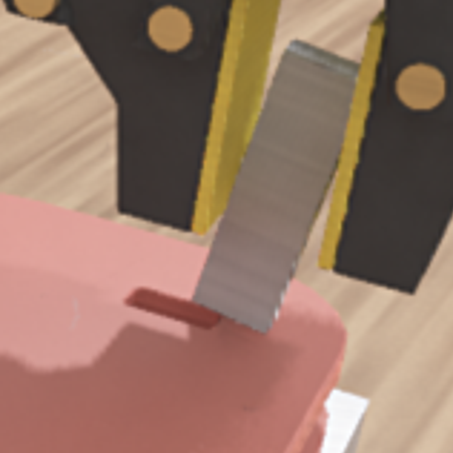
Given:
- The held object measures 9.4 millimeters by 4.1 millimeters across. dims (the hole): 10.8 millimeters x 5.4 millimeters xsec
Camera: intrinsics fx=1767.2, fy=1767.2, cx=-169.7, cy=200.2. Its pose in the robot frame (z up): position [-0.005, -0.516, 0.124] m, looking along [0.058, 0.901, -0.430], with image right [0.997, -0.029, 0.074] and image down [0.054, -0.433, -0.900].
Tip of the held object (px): (232, 311)
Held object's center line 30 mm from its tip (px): (318, 91)
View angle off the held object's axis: 57°
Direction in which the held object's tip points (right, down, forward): [-0.18, 0.82, 0.55]
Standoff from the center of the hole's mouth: 1.0 mm
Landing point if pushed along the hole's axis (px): (231, 318)
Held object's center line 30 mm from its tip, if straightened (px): (280, 69)
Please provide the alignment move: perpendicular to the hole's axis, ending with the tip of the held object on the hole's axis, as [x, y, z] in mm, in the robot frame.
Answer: [-6.5, 2.0, 0.0]
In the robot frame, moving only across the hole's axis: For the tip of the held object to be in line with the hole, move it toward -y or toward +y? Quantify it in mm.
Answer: +y, 2.0 mm
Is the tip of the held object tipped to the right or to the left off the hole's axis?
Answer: Left
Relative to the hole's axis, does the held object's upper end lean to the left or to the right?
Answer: Right
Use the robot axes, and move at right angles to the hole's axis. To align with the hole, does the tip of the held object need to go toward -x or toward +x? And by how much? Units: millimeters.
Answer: -x, 6.5 mm
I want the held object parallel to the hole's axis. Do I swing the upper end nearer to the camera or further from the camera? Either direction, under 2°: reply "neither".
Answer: Further
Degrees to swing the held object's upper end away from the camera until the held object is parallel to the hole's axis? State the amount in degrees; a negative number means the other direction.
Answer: 6
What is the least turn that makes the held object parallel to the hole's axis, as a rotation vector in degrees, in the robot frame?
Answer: [-9, -6, 0]
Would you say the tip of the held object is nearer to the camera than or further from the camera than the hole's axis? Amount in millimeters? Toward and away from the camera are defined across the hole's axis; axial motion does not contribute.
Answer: 0.0 mm
